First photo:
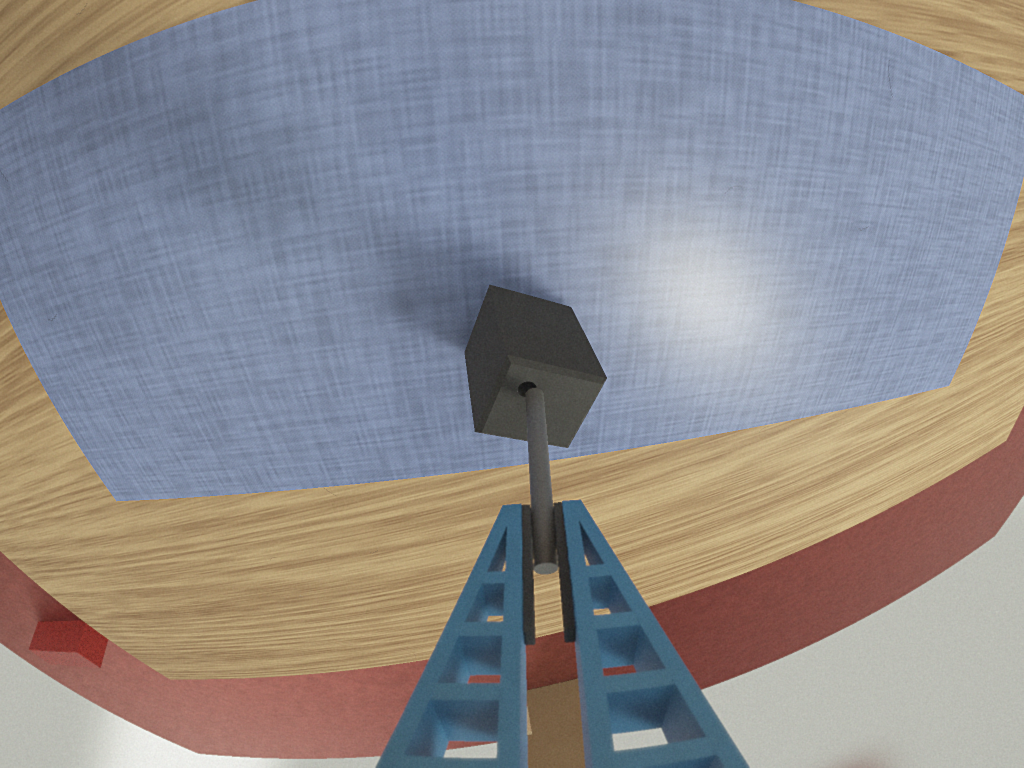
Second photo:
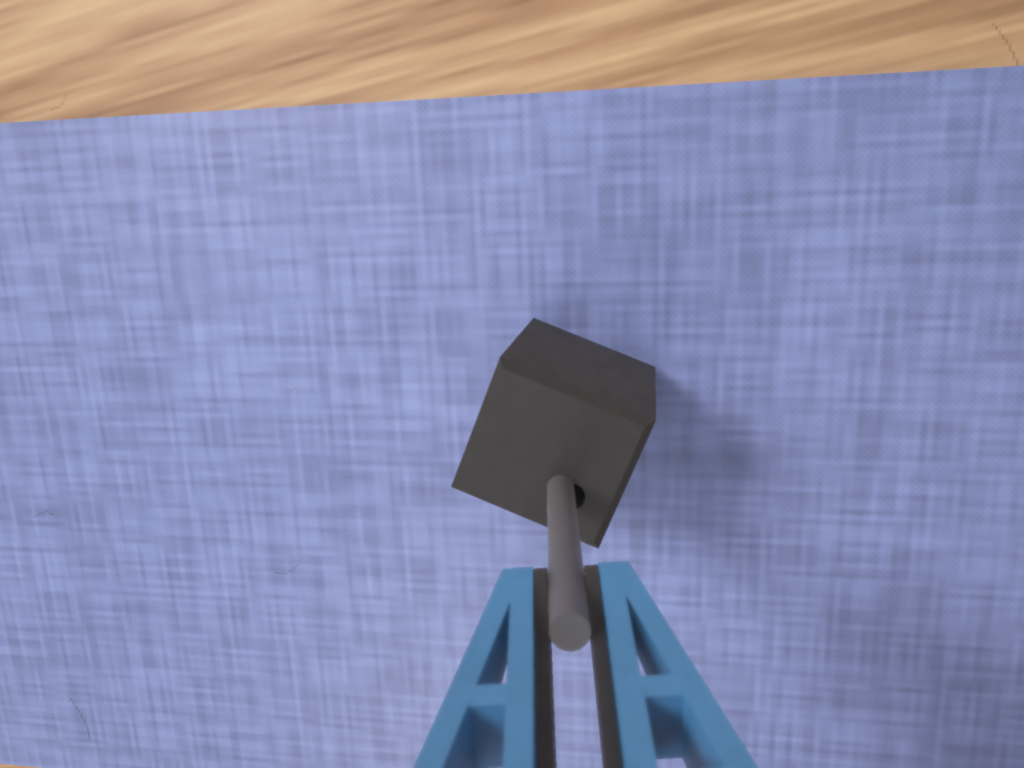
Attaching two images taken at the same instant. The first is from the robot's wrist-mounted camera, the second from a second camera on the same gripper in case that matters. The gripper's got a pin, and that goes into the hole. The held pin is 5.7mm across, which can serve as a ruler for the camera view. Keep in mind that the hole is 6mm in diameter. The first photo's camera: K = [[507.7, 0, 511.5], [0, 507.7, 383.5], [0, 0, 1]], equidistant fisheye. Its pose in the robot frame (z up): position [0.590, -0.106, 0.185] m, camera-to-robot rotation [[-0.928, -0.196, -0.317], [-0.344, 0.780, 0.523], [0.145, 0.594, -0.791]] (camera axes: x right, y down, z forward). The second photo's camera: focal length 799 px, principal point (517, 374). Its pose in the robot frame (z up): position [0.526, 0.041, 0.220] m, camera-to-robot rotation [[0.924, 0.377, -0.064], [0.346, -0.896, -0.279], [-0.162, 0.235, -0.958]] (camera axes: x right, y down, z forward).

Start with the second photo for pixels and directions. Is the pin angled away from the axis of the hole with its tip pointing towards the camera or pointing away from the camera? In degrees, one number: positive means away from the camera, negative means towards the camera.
5.0
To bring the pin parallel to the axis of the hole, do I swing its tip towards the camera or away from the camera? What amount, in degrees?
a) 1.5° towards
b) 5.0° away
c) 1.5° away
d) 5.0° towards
d
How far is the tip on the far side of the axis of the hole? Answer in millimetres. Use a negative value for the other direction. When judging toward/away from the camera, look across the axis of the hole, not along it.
-1
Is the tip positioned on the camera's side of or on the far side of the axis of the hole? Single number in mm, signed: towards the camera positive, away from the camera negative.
1
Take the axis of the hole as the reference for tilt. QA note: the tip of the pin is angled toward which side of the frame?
Left
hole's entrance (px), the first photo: (527, 389)
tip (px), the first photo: (534, 394)
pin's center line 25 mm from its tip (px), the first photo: (538, 454)
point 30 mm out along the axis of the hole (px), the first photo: (546, 457)
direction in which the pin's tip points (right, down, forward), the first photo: [-0.01, -0.65, 0.76]
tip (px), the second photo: (560, 487)
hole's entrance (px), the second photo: (571, 496)
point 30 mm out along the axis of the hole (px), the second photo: (554, 562)
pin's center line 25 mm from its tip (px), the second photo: (563, 532)
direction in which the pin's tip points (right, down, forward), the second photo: [0.03, -0.18, 0.98]
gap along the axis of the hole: 1 mm
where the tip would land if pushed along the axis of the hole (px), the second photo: (560, 487)
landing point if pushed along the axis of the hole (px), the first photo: (534, 393)
